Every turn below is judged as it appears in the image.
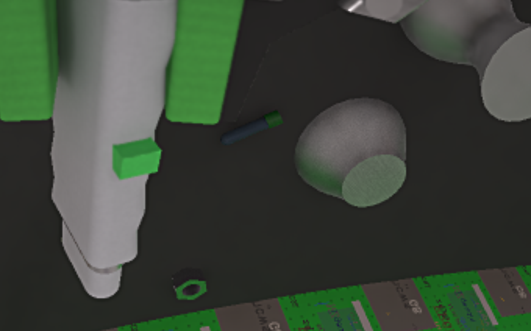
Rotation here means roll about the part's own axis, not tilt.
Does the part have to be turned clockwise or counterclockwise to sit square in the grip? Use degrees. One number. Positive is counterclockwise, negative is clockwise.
-25

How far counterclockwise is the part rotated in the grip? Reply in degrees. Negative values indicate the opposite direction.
+25
